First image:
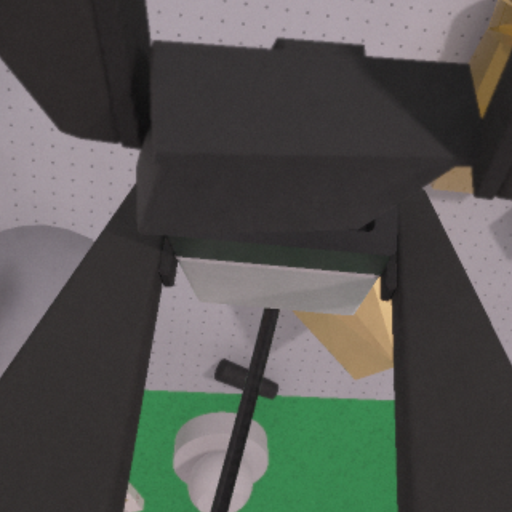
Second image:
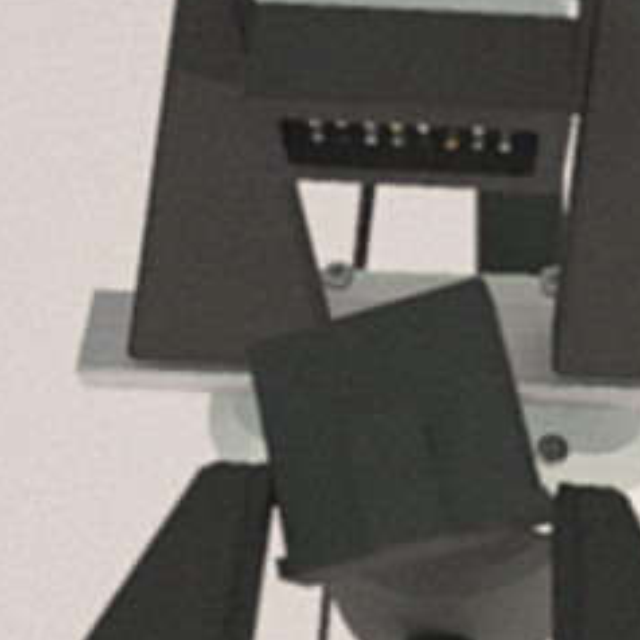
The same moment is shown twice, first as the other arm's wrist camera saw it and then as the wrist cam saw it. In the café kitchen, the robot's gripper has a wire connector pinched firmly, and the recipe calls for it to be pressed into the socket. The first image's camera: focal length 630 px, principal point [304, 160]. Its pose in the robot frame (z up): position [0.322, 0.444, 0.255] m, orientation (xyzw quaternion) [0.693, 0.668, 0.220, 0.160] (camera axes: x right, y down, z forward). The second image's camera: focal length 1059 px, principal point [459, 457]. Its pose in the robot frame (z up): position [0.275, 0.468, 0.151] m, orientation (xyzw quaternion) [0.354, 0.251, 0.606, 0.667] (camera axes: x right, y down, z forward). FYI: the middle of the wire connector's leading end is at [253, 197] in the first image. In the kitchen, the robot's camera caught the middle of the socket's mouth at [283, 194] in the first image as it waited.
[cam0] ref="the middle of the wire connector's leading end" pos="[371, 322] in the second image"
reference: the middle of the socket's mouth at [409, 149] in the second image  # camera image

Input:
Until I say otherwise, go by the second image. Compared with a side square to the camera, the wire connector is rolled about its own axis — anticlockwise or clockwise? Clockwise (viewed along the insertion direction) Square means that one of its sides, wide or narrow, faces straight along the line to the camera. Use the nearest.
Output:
anticlockwise
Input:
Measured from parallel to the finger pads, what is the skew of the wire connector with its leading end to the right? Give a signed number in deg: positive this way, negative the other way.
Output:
-16
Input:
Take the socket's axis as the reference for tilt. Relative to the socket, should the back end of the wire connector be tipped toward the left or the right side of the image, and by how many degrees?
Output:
Toward the left side, 16 degrees
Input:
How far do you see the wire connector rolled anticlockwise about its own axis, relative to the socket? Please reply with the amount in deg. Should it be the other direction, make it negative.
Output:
12
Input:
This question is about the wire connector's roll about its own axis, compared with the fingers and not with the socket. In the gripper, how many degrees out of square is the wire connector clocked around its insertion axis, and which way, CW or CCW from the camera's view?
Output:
15° CCW
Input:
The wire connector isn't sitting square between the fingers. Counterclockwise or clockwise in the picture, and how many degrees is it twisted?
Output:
Counterclockwise, 15°
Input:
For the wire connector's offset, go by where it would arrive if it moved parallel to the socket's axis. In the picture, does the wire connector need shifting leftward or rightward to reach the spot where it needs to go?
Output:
It needs shifting rightward.
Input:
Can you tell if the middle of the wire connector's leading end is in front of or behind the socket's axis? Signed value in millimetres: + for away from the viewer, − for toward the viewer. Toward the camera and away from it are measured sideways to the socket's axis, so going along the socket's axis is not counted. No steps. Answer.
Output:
6.4
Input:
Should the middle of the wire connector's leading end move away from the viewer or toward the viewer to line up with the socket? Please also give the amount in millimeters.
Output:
toward, 6.4 mm
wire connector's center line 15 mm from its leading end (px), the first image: [300, 141]
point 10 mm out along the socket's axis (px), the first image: [285, 162]
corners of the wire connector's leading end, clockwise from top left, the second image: [242, 343], [482, 272], [495, 301], [272, 367]
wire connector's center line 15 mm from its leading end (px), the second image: [405, 473]
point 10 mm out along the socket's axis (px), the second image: [402, 248]
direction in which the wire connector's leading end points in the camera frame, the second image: [-0.22, -0.94, 0.25]
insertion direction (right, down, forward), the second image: [0.05, -0.96, 0.27]
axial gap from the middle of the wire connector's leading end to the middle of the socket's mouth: 14.7 mm
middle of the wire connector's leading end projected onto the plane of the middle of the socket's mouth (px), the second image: [383, 182]
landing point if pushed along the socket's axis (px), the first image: [256, 238]
